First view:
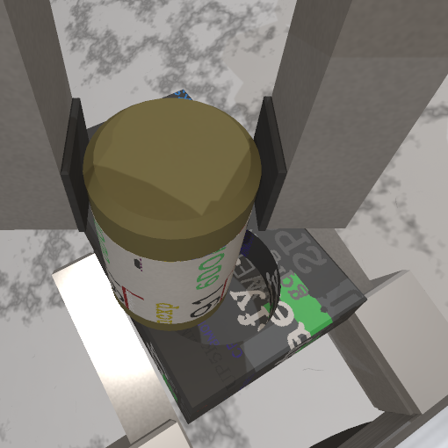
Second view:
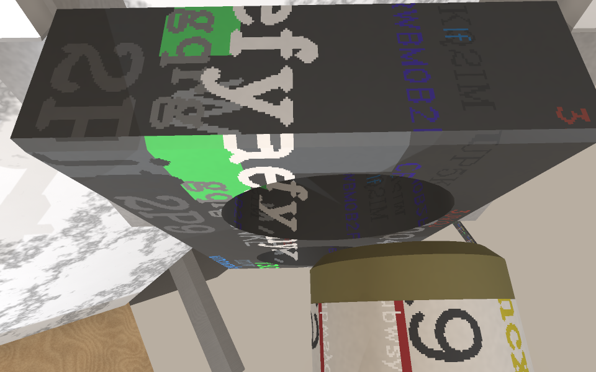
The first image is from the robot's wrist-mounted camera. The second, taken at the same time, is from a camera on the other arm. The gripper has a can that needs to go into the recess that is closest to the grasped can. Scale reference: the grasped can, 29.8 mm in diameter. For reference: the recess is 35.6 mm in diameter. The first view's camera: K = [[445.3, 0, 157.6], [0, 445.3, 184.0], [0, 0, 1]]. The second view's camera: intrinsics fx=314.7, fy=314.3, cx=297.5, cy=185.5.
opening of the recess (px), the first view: (212, 276)
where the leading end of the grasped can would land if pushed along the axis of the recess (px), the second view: (394, 223)
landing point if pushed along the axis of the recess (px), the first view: (169, 283)
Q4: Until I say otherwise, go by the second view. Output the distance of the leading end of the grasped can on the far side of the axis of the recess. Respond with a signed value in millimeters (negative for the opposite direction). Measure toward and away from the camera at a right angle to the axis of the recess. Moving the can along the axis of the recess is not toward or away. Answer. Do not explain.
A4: 6
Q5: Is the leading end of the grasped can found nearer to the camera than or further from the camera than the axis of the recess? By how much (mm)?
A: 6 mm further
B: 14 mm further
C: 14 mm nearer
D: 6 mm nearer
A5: A
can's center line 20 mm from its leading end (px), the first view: (170, 235)
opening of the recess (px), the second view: (334, 217)
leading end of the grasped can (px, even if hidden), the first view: (169, 274)
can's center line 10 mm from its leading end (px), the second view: (407, 321)
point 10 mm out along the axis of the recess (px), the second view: (337, 282)
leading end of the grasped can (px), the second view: (398, 256)
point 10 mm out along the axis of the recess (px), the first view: (216, 259)
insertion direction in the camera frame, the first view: [0.01, 0.58, 0.82]
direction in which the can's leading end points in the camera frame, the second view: [-0.02, -0.93, 0.36]
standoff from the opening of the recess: 6 mm
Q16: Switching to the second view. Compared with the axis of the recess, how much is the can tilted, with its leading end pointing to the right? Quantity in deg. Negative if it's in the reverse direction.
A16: 0
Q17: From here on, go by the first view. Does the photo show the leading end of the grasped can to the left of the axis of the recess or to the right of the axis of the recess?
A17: left
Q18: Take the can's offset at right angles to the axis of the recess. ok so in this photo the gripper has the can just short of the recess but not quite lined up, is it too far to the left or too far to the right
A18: too far to the left
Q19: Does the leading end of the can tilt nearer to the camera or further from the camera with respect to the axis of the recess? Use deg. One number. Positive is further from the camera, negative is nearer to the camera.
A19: 0
